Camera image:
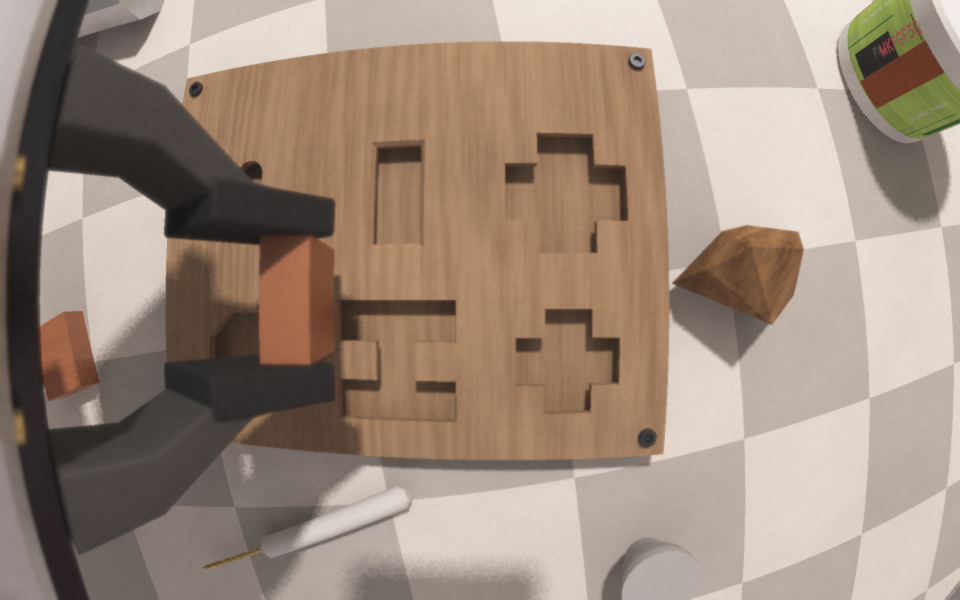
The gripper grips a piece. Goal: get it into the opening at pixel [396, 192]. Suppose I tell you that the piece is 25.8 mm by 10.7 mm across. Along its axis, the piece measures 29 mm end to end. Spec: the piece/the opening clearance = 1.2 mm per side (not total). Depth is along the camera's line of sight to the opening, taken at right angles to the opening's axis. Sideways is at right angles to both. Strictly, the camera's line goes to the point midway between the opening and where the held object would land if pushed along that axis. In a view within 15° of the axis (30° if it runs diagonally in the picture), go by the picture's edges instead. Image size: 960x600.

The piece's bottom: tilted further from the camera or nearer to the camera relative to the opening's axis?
further

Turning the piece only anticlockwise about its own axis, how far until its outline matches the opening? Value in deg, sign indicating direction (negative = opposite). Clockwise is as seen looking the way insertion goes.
0

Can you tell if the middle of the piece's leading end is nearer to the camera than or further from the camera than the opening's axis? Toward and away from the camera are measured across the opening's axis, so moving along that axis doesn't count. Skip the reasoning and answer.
further
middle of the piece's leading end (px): x=313, y=300
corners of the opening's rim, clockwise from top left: x=375, y=145, x=421, y=143, x=419, y=242, x=372, y=243
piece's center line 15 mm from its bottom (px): x=300, y=300
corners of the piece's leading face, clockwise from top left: x=294, y=250, x=334, y=249, x=334, y=350, x=294, y=349
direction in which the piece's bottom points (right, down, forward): [-0.13, 0.00, 0.99]
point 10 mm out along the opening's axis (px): x=388, y=184
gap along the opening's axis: 0.011 m
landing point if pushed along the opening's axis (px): x=327, y=300
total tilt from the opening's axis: 10°
